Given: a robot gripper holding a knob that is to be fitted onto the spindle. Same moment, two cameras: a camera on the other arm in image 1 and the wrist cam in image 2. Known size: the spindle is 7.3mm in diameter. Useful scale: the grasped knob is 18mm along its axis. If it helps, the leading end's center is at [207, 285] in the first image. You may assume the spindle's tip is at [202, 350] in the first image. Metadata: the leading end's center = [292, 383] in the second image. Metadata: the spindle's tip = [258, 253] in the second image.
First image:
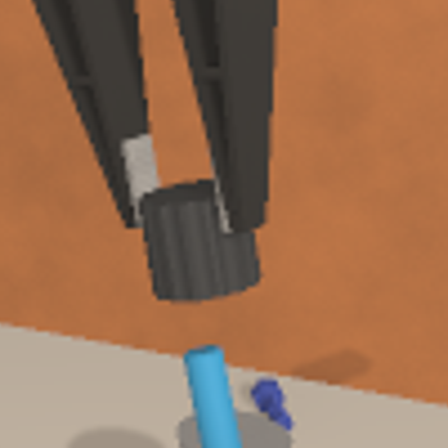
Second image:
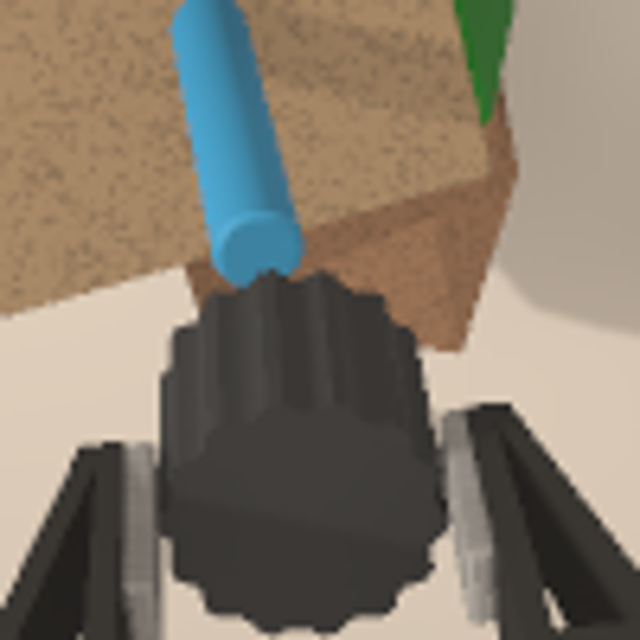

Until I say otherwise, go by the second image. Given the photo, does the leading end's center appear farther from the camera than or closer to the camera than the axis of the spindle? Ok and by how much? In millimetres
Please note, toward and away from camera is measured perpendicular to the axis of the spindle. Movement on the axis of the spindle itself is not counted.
5 mm farther

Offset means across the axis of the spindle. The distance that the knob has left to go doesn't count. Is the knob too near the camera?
No

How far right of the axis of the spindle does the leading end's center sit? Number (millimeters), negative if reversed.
0

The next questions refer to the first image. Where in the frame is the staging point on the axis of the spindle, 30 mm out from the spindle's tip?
[169, 188]

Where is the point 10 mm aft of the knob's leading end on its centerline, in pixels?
[198, 233]

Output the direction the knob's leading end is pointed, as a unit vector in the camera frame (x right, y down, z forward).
[0.17, 0.98, 0.09]

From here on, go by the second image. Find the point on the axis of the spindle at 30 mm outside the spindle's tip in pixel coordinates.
[309, 482]

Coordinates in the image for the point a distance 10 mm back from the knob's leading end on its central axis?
[298, 458]

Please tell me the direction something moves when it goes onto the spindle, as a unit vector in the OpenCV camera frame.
[-0.10, -0.55, 0.83]

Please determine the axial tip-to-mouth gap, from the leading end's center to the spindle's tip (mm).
10

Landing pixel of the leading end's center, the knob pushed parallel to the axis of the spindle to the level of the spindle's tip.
[275, 309]

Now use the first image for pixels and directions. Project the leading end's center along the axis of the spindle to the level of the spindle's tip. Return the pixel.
[218, 341]

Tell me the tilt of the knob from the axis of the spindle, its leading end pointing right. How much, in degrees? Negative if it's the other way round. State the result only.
-2
